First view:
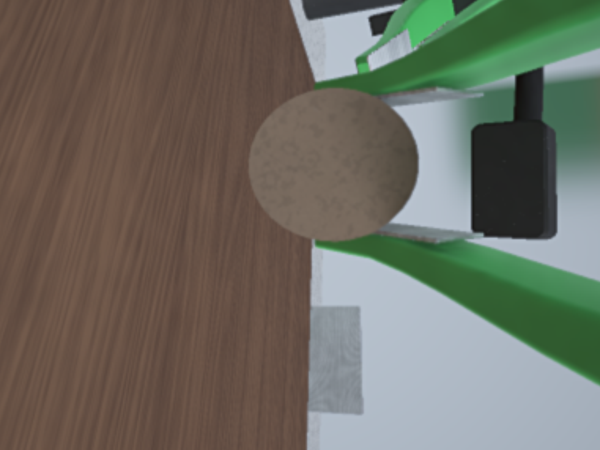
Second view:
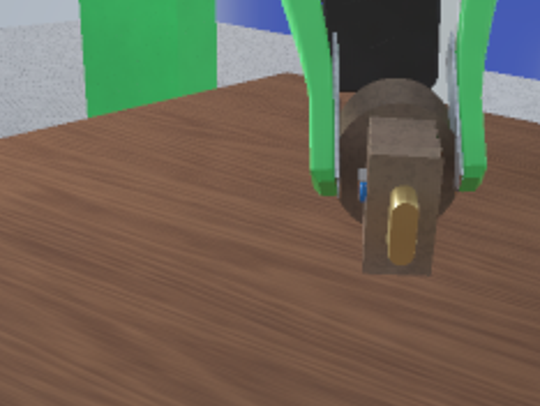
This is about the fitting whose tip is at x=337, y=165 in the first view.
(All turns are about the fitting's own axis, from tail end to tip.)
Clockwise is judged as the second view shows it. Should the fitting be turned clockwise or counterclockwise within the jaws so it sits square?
Counterclockwise
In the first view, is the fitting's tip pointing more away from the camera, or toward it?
Away
